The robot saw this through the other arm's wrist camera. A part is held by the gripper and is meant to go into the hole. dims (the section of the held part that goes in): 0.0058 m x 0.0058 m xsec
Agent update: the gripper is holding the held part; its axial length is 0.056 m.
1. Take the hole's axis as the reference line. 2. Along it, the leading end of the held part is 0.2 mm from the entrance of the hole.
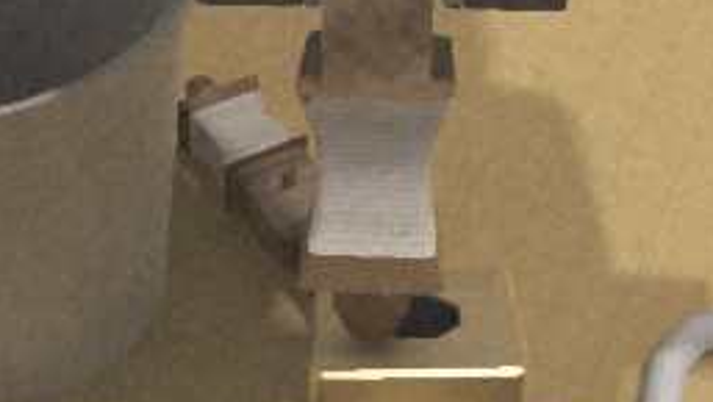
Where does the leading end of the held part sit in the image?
(371, 325)
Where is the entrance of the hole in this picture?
(416, 315)
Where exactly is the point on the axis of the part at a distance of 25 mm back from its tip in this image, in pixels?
(378, 12)
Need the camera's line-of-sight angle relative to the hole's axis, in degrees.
59.9°
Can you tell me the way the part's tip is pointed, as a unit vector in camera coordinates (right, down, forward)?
[-0.04, 0.87, 0.50]
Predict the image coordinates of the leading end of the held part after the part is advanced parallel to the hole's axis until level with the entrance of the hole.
(371, 328)
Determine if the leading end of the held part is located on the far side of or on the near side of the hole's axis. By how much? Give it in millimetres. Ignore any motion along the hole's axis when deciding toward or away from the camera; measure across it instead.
near side, 2.0 mm
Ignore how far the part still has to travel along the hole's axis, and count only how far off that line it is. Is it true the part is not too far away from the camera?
Yes
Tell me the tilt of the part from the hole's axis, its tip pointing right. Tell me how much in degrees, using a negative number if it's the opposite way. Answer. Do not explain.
-2.1
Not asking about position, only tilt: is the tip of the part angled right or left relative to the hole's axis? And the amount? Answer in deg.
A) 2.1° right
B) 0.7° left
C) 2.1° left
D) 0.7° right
C
